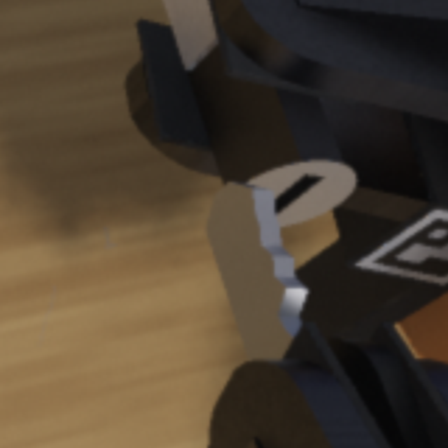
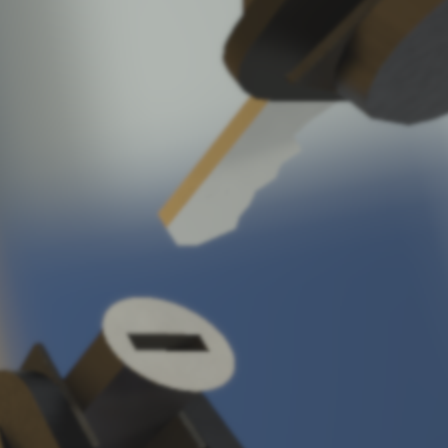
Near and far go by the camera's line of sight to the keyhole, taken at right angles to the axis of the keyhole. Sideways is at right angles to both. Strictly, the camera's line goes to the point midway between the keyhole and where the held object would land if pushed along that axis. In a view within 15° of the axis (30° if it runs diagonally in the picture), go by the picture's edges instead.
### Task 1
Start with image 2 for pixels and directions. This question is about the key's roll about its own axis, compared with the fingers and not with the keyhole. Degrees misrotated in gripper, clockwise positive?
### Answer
+11°
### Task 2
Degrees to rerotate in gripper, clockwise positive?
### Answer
-11°
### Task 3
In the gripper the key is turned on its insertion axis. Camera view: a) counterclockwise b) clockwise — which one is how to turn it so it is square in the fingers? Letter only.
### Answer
a
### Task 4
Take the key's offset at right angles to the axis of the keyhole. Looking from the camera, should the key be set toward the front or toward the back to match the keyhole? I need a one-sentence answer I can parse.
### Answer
It should be set toward the front.
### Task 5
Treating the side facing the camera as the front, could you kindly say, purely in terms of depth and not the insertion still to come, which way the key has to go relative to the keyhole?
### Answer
Toward the front
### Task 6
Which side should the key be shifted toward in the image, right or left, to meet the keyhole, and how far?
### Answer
Right, 6.3 mm
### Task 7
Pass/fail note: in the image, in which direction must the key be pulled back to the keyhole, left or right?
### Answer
Right
